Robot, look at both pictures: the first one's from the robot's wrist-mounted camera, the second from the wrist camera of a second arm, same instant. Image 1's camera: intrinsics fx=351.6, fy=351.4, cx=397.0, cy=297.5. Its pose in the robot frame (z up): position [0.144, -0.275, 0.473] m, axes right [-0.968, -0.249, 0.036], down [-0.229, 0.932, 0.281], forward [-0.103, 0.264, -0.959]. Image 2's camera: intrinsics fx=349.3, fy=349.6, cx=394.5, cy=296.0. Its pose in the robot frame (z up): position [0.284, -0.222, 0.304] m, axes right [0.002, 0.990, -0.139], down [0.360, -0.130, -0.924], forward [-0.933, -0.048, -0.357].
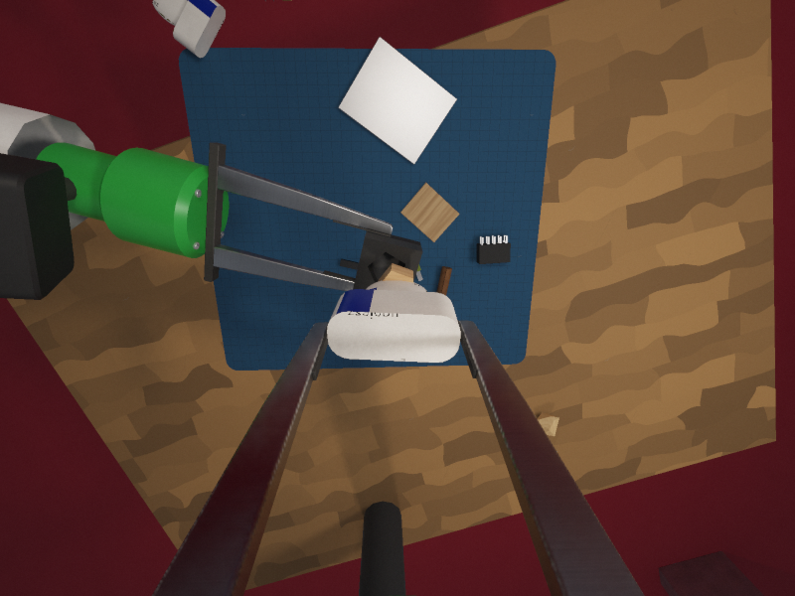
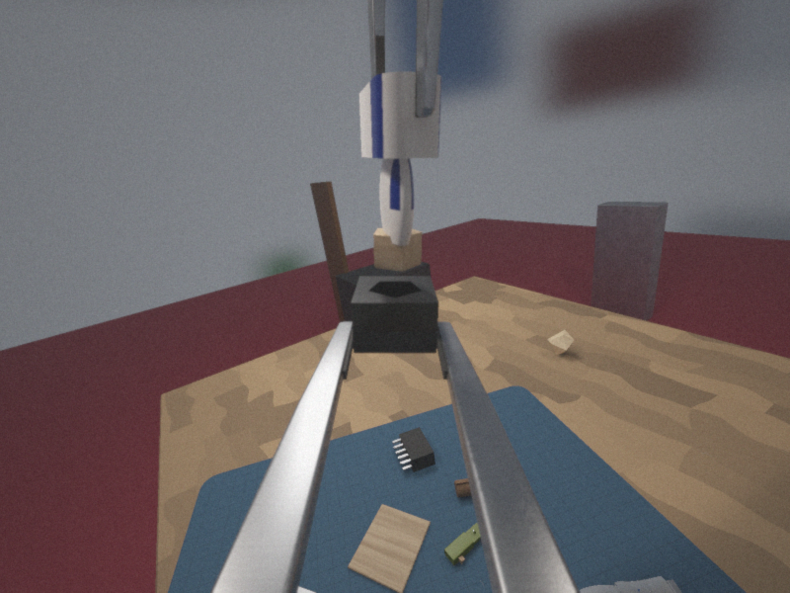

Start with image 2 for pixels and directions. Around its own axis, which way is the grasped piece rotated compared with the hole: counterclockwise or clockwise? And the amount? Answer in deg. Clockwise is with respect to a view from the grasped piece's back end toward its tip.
13° counterclockwise

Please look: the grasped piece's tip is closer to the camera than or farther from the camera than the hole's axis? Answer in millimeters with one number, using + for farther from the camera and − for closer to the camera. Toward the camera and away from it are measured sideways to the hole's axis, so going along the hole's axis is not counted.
+6.9

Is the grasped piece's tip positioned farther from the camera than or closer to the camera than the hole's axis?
Farther

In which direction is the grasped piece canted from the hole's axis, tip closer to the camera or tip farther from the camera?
Farther

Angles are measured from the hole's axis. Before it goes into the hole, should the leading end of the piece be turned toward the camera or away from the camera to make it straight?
toward
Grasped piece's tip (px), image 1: (397, 279)
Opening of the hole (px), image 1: (387, 271)
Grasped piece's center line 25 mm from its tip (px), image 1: (396, 295)
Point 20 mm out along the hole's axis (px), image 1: (386, 282)
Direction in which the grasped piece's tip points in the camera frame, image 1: [0.02, -0.39, 0.92]
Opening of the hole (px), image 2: (395, 288)
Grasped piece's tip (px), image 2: (396, 264)
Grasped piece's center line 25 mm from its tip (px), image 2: (396, 210)
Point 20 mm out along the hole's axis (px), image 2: (395, 245)
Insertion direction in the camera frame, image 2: [0.00, 0.94, 0.35]
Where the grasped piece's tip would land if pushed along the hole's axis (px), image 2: (396, 283)
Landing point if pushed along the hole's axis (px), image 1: (397, 274)
